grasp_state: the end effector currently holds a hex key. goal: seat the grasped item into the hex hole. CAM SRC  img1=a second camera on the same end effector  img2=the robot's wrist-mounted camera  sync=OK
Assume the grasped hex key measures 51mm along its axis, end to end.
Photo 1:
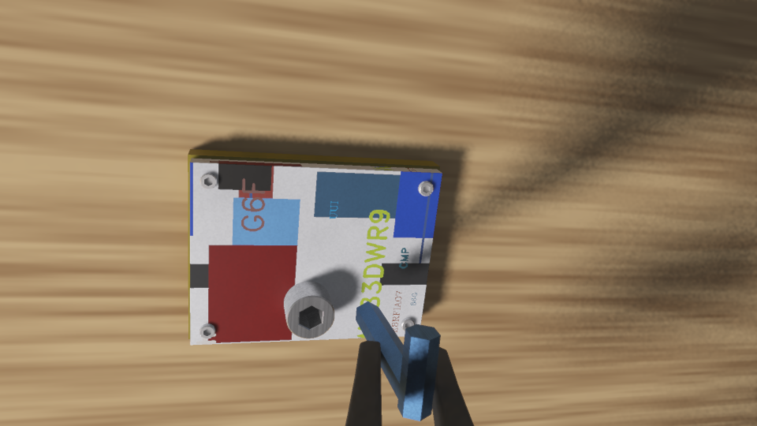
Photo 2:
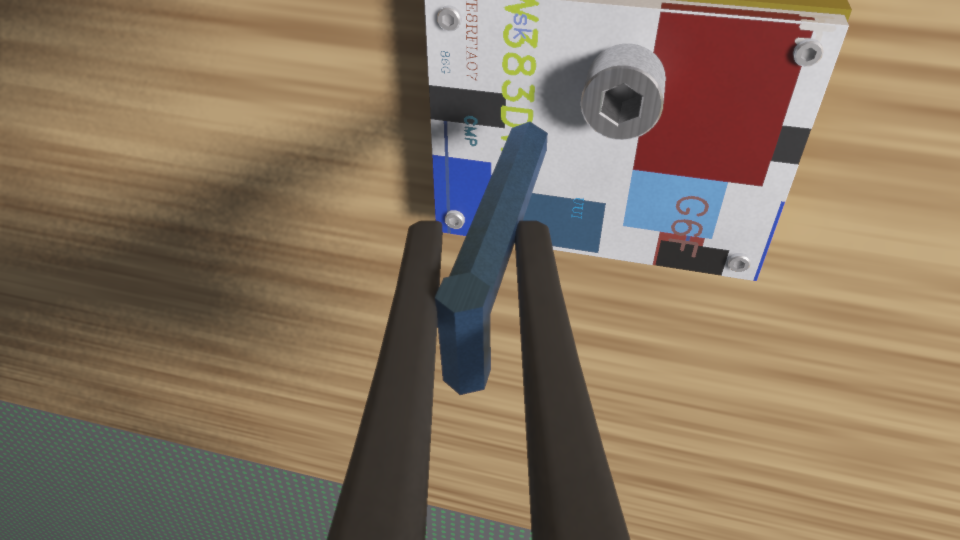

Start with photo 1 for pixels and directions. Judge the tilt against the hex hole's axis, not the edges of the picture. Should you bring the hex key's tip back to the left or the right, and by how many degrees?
The right, 3°

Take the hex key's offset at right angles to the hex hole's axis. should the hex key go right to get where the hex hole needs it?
no

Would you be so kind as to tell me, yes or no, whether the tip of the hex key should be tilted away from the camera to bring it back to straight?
No
